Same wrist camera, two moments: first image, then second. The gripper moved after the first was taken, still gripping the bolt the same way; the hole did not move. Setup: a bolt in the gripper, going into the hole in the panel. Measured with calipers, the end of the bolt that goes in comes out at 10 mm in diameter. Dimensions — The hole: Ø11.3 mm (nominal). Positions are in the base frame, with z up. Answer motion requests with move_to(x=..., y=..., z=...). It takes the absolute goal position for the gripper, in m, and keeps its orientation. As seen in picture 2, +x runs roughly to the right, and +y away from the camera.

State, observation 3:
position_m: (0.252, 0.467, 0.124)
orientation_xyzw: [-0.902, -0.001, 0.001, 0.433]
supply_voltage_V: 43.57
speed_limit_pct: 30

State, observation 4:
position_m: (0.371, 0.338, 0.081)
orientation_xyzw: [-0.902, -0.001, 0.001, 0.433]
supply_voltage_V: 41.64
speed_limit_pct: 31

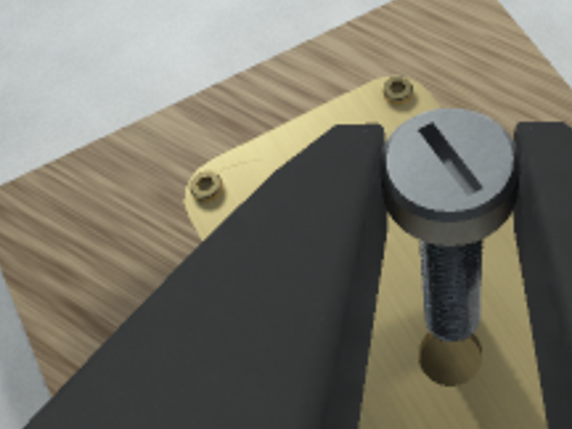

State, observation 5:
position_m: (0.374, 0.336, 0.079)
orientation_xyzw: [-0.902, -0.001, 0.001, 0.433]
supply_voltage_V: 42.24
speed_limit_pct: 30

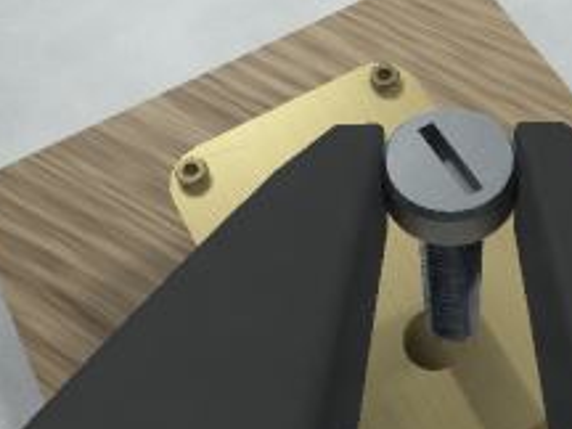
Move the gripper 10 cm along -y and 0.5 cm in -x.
move_to(x=0.369, y=0.236, z=0.079)
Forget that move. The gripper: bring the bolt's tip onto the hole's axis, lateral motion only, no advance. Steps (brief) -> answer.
Now at (0.374, 0.336, 0.079)
Move by (-0.003, -0.004, 0.000)
x: 0.374 - 0.003 = 0.371
y: 0.336 - 0.004 = 0.332
z: 0.079 + 0.000 = 0.079
So: move_to(x=0.371, y=0.332, z=0.079)
